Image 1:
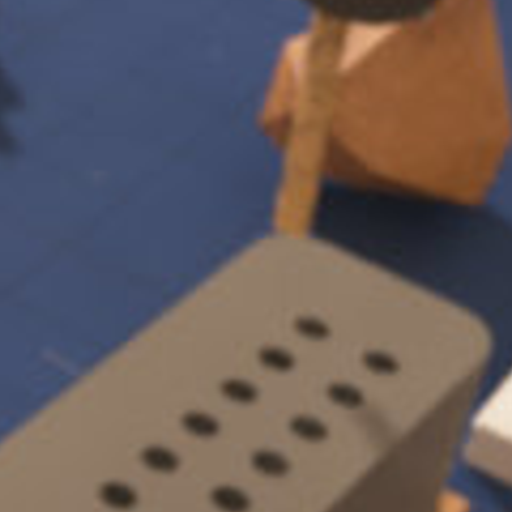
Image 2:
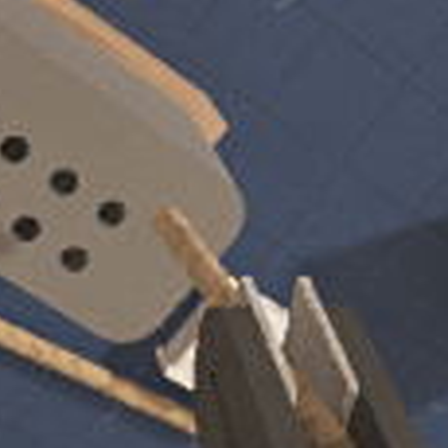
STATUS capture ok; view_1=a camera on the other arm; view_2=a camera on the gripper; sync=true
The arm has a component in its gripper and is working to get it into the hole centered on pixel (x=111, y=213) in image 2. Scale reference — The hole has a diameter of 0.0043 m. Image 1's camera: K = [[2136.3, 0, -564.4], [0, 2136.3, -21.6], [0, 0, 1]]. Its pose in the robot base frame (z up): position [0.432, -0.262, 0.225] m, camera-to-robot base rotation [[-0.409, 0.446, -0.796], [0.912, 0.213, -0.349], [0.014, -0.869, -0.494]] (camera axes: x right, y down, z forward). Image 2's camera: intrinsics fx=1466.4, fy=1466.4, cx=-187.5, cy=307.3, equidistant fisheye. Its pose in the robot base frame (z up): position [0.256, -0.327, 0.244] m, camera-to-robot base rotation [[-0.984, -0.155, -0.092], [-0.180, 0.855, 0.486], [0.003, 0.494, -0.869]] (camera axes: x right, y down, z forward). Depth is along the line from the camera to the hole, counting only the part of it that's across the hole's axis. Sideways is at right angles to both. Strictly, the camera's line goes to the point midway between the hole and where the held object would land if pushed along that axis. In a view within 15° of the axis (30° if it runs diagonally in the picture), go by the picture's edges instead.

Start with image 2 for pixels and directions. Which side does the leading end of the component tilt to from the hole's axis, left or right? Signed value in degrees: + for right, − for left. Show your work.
Leading end at (167, 221)
50 mm back along its center line: (312, 418)
If it were straight, that would be at (265, 431)
The difference has a component of 48.7 px right
At about 9.31 px/mm, that's 48.7 / 9.31 = 5.2 mm
Its tail end leans asin(5.2 / 50) = 6° that way, so its leading end points left
So: -6
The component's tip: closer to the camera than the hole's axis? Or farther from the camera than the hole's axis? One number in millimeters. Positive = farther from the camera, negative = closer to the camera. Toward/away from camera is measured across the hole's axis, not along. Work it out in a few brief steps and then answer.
Image 2: leading end at (167, 221), hole at (111, 213)
Image 1: leading end at (291, 228), hole at (312, 328)
Let g be the gap along the axis, d the offset away from image 2's camera, and s the offset to the right in image 2
s ≈ 6.6 mm
In image 2 it looks 3.8 mm out along the axis: 0.47 g + 0.88 d - 0.03 s = 3.8
In image 1 it looks 11.1 mm out along the axis: 0.82 g + 0.38 d + 0.43 s = 11.1
Solving: g = 10.6 mm, d = -1.1 mm
So: -1.1
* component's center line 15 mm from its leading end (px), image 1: (312, 119)
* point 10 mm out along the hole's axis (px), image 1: (330, 262)
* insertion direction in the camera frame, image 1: [-0.01, 0.87, 0.49]
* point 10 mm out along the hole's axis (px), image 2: (125, 246)
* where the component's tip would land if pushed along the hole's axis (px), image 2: (151, 188)
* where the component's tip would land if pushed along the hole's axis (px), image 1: (273, 296)
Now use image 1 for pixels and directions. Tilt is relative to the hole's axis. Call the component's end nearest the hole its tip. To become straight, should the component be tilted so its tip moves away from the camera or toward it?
It should be tilted so its tip moves away from the camera.
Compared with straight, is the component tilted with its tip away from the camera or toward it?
It's tilted with its tip toward the camera.
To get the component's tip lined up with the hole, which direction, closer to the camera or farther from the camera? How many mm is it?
4.2 mm closer
